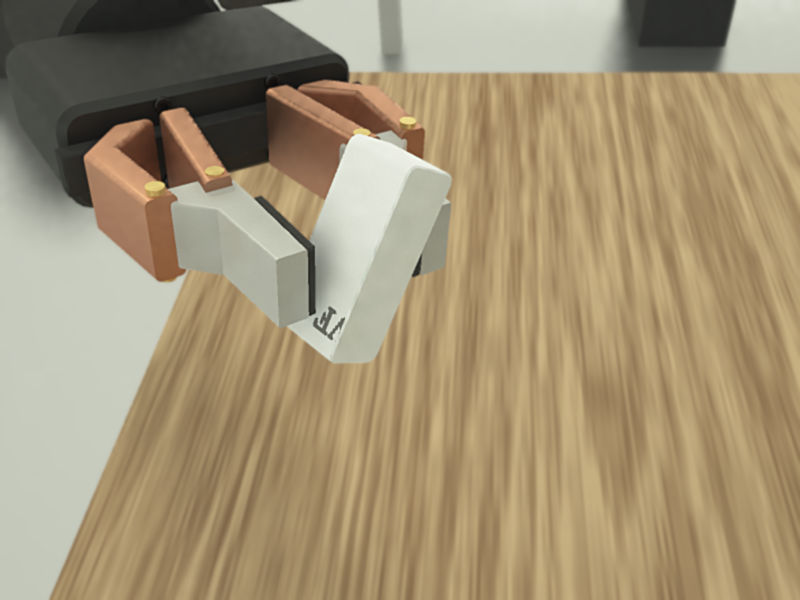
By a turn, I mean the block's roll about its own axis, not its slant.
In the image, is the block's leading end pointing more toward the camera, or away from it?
Toward

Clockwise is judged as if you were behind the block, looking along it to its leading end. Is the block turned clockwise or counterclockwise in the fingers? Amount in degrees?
Counterclockwise, 28°
